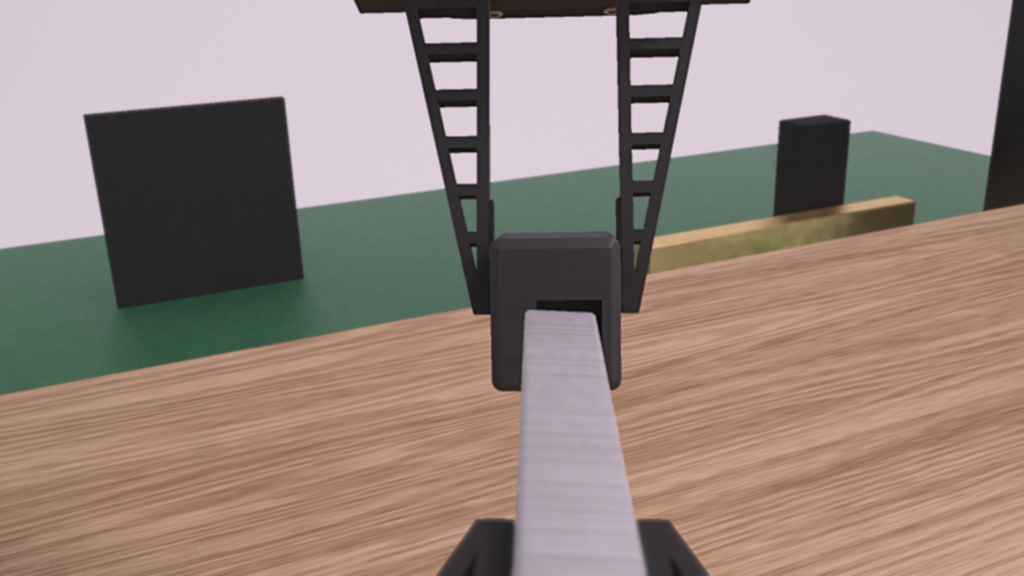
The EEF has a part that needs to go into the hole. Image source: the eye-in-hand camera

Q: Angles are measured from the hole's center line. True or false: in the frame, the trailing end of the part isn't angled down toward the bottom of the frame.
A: False

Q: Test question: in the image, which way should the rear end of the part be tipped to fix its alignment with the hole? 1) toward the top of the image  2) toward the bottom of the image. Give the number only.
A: 1

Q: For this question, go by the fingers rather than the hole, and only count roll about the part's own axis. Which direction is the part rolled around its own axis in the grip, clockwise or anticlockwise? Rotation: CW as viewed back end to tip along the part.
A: clockwise

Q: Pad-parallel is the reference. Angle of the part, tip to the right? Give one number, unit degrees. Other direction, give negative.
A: -1.6

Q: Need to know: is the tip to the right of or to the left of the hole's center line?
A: left

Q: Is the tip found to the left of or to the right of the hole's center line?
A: left

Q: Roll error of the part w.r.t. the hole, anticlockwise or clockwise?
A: clockwise

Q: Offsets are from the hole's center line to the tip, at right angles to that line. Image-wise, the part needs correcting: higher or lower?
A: Lower

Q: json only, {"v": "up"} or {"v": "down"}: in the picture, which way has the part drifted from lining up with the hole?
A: {"v": "up"}

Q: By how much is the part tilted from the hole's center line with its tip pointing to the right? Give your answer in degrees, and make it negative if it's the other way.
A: -1.4

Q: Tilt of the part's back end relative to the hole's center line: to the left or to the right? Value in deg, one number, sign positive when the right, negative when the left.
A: 1.4

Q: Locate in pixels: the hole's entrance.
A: (569, 332)

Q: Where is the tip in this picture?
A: (558, 345)

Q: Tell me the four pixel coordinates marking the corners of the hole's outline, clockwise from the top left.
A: (536, 300), (602, 299), (602, 364), (537, 364)

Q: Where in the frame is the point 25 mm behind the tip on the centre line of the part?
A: (561, 385)

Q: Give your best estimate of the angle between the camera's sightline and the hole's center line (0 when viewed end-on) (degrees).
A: 8.6

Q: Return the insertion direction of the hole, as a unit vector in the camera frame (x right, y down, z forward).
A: [0.05, -0.11, 0.99]

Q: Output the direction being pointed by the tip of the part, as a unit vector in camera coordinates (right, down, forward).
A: [0.02, -0.26, 0.97]

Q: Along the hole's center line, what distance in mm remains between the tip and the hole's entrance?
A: Unclear when looking along the axis: probably 14 to 39 mm. A look from the side would help.

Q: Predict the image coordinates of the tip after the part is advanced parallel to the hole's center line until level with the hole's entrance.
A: (558, 327)
